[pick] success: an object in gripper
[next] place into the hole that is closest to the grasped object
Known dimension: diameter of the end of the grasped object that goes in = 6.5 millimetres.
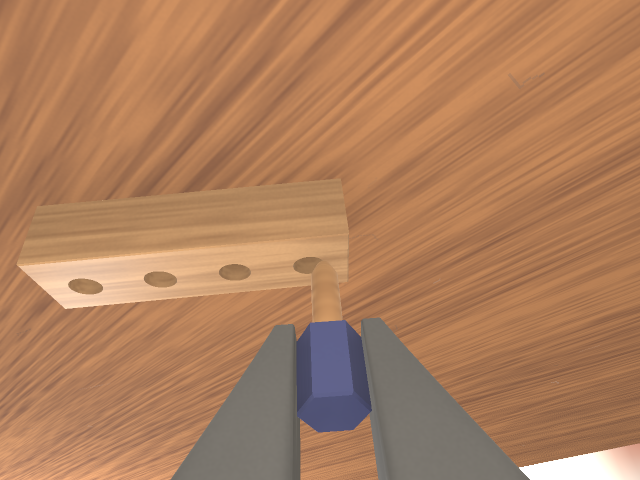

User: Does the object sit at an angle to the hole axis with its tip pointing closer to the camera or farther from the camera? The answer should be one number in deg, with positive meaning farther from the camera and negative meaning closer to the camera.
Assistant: +17
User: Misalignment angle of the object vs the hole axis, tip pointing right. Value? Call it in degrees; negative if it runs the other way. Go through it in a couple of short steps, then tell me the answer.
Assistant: Tip at [323, 266]
30 mm back along its center line: [331, 367]
If it were straight, that would be at [336, 388]
The difference has a component of 4.0 px left
At about 4.98 px/mm, that's 4.0 / 4.98 = 0.8 mm
Its back end leans asin(0.8 / 30) = 2° that way, so its tip points right
Answer: +2
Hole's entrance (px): [308, 265]
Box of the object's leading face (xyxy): [316, 260, 330, 271]
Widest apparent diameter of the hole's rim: 31 px
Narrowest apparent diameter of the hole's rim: 17 px
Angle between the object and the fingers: 0°
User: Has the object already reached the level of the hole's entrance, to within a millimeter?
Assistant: Yes
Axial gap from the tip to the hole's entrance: 0.7 mm
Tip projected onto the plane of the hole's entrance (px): [323, 263]
